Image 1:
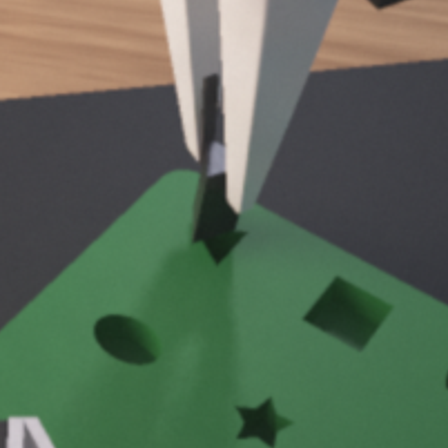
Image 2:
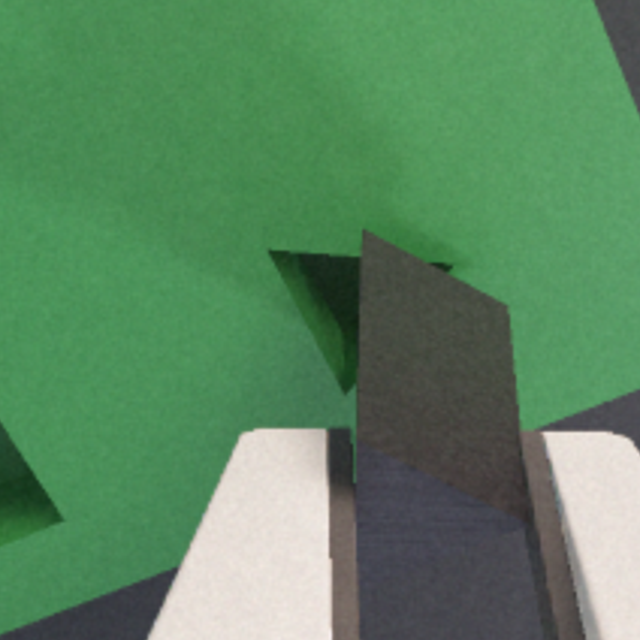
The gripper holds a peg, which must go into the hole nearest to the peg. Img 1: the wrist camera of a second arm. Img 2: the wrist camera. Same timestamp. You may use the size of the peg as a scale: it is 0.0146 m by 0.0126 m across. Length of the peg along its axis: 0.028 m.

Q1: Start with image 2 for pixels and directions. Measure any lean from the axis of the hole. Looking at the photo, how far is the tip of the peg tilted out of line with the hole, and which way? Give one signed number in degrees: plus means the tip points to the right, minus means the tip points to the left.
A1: 3°
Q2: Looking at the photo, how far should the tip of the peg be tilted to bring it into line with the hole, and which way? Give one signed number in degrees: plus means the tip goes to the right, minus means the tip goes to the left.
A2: -3°
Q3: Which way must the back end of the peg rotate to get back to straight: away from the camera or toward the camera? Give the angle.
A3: Toward the camera, 5°
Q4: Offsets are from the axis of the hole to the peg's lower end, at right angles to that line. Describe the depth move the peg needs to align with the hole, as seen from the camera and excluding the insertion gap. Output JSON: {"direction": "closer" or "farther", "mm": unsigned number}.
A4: {"direction": "farther", "mm": 1.5}
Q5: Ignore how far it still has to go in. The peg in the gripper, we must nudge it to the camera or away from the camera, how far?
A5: Away from the camera, 1.5 mm.
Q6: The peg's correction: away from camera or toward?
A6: Away from the camera.
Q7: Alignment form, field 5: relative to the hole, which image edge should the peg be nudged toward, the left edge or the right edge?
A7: Left edge
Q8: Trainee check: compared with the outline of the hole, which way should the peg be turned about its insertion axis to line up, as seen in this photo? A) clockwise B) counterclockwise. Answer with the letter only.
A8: B
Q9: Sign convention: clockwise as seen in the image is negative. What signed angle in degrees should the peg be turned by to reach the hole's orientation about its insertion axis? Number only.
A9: 26
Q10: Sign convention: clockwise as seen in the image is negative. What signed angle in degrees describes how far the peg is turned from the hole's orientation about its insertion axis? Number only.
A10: -26
